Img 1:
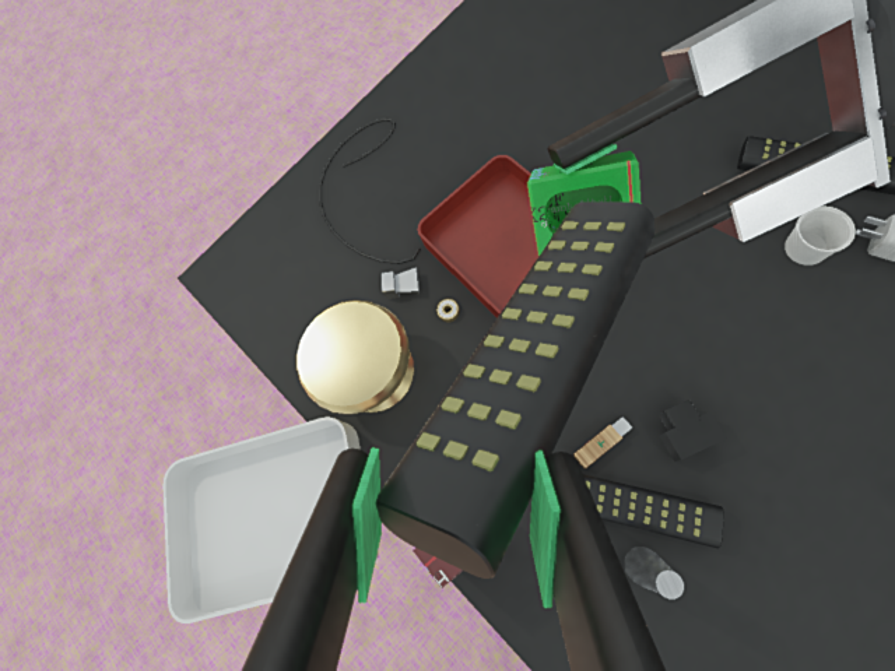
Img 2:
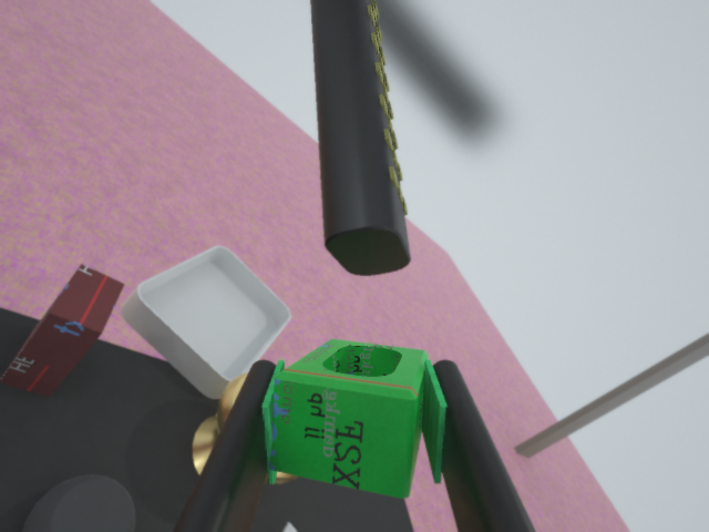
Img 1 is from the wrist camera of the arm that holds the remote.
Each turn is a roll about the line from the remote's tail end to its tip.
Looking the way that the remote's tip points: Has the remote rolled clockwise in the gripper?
no

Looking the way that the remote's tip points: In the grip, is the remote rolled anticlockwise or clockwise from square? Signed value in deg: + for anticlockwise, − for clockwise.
19

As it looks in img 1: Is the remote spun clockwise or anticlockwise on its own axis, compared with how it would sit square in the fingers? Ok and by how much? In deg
19° anticlockwise

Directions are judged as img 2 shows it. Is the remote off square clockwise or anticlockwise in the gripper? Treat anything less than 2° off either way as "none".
clockwise
